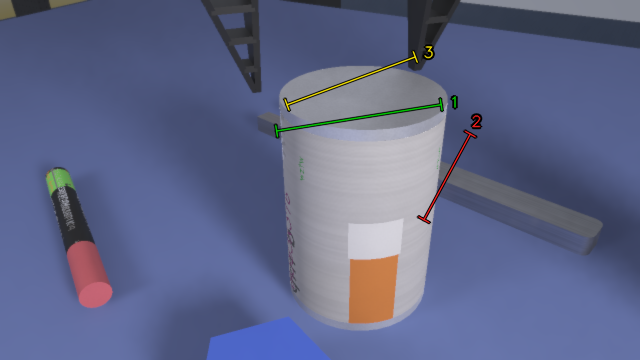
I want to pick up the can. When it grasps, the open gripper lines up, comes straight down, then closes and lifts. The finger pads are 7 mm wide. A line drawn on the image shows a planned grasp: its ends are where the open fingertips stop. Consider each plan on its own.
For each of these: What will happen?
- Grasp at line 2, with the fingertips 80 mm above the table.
It slips out as the fingers close.
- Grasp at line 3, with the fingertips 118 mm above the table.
The fingers miss it, and close on air.
